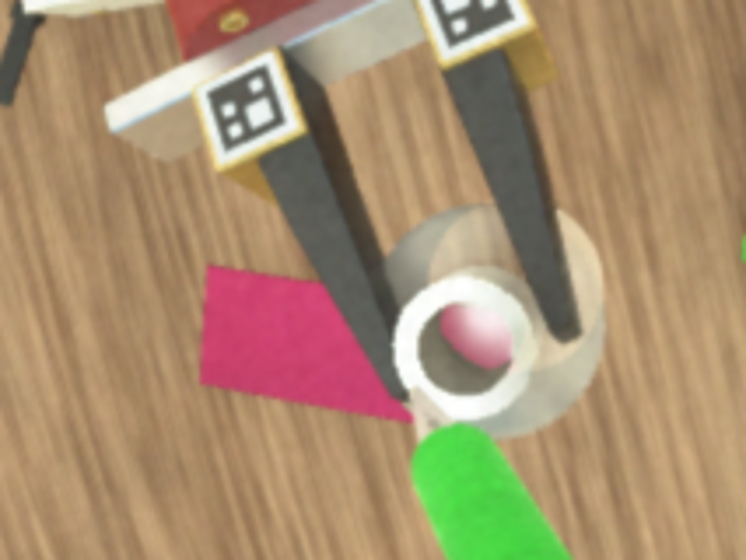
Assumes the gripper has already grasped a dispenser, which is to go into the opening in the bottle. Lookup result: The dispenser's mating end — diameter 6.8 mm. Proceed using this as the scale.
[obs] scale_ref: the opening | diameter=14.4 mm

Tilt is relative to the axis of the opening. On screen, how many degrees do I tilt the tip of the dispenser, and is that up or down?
7°, down
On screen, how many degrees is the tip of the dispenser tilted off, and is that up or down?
7°, up
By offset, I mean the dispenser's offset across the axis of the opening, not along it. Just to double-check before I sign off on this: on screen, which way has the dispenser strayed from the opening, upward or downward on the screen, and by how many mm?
Downward, 3 mm
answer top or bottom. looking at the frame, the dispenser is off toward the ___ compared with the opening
bottom
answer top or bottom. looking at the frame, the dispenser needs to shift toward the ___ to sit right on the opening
top
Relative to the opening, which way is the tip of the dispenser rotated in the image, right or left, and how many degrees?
Left, 17 degrees
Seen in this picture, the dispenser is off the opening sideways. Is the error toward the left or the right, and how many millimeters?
Toward the left, 4 mm
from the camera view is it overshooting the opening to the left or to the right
to the left
